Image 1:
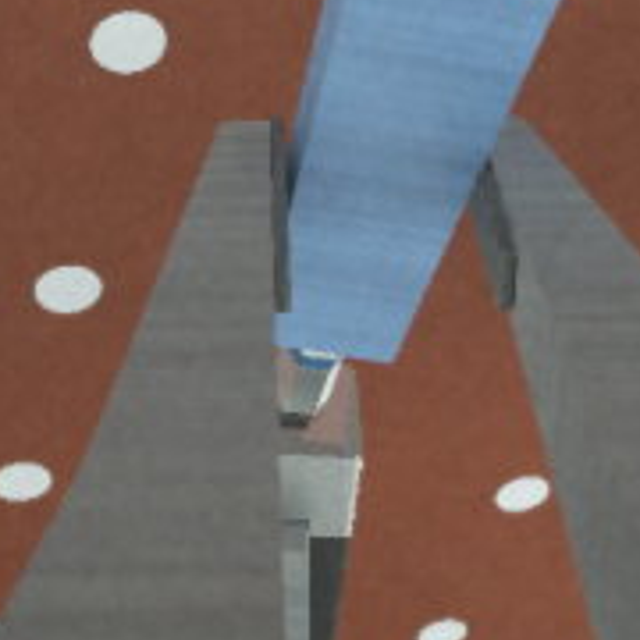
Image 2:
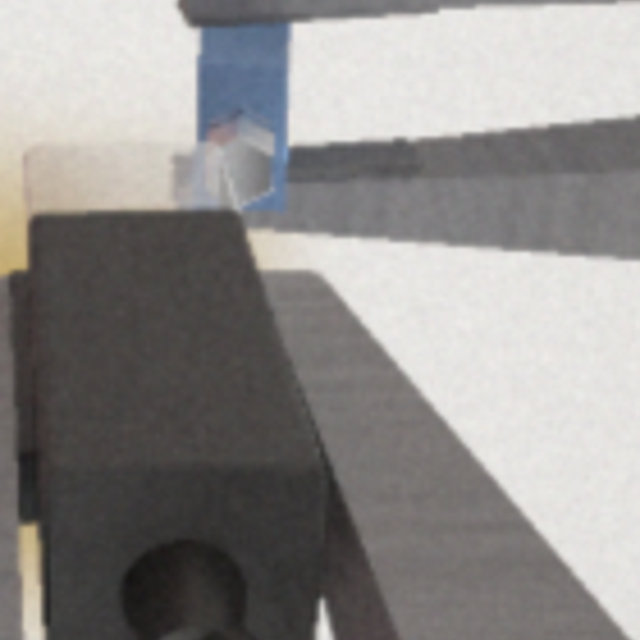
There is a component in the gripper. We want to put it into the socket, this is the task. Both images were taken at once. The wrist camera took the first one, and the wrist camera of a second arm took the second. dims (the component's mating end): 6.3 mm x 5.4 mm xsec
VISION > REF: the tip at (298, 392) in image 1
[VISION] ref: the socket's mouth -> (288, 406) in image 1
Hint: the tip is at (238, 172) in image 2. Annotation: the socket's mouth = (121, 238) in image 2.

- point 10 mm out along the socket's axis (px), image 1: (295, 337)
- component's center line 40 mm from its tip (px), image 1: (400, 93)
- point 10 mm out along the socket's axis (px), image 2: (112, 186)
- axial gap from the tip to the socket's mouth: 11.9 mm
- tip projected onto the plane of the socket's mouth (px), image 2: (259, 233)
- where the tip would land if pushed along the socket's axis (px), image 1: (288, 477)
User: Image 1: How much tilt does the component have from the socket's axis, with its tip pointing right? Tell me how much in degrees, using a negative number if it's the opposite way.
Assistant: -8
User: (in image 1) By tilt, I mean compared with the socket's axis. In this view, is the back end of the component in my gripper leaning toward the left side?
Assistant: No
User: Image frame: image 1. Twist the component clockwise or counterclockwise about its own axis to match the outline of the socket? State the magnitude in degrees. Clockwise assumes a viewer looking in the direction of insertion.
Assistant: 0°
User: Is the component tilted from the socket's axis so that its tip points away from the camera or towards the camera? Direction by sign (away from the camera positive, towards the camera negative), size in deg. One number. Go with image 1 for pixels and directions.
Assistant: 8
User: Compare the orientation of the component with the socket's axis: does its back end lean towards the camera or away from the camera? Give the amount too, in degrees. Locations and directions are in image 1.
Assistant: towards, 8°
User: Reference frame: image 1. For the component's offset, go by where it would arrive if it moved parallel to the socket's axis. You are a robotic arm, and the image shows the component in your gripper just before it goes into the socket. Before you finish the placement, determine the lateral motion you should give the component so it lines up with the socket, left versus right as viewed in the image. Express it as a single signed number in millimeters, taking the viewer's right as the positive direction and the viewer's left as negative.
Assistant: -0.9 mm
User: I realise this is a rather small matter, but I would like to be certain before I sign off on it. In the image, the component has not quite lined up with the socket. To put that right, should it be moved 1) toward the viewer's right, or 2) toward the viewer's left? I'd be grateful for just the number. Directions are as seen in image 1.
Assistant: 2
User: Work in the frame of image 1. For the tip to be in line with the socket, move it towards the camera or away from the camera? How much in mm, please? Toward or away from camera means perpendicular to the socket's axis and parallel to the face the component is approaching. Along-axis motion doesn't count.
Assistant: away, 10.4 mm
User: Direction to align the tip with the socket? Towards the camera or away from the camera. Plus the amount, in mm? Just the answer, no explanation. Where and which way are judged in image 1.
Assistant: away, 10.4 mm
